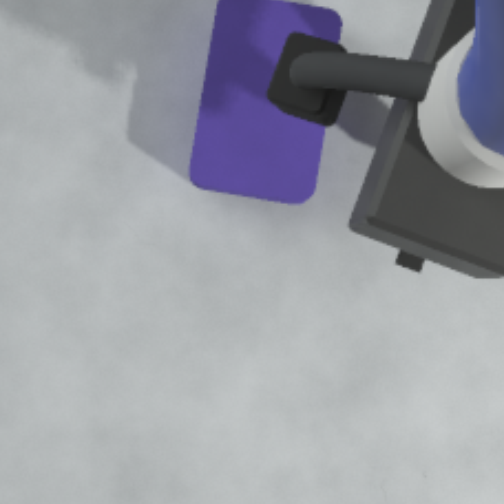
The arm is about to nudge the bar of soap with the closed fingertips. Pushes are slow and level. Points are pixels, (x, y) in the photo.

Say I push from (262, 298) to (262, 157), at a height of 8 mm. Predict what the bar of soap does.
It slides along with almost no turn.
